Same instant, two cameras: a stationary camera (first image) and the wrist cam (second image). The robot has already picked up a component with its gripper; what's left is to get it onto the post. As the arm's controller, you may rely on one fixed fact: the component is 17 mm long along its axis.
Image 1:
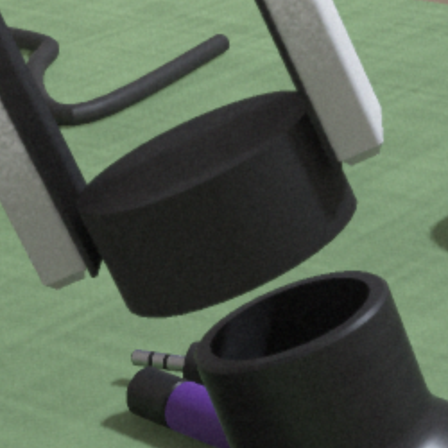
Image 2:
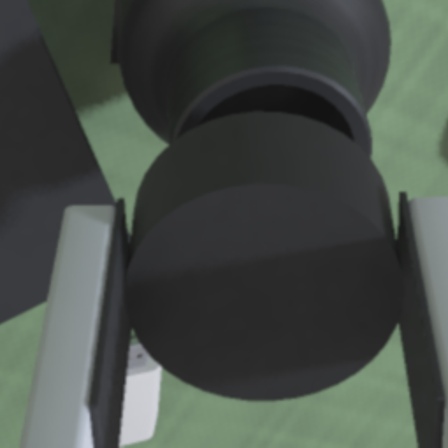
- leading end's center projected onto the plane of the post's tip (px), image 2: (255, 168)
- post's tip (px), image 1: (289, 317)
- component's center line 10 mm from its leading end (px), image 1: (213, 192)
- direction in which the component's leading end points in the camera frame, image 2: [-0.01, -0.48, 0.88]
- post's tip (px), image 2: (272, 156)
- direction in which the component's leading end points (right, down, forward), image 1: [0.39, 0.87, 0.31]
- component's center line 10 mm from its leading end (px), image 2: (263, 264)
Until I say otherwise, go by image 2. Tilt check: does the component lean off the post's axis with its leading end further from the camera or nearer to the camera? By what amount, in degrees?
0.5° further
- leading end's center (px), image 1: (242, 252)
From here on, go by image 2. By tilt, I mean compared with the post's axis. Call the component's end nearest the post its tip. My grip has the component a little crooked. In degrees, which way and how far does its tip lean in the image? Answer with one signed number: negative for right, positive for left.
-3.8°
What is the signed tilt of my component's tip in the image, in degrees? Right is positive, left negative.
3.8°
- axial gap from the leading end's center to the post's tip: 13 mm
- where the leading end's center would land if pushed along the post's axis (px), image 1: (273, 328)
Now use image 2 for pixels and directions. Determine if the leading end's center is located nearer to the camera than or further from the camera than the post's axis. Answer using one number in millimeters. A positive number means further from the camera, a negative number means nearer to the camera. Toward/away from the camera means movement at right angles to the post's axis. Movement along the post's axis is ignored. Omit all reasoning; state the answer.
+2
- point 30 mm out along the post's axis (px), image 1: (216, 135)
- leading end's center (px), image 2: (262, 219)
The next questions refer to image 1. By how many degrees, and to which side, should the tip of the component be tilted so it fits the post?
3.8° to the left
